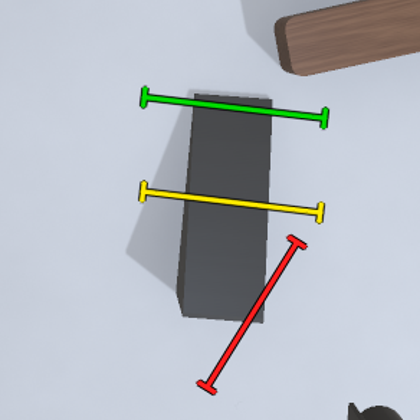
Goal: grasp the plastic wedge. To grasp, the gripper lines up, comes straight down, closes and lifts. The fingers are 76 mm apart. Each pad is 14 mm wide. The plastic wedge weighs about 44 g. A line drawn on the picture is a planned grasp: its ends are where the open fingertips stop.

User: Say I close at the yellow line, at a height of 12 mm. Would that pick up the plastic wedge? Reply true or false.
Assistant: true
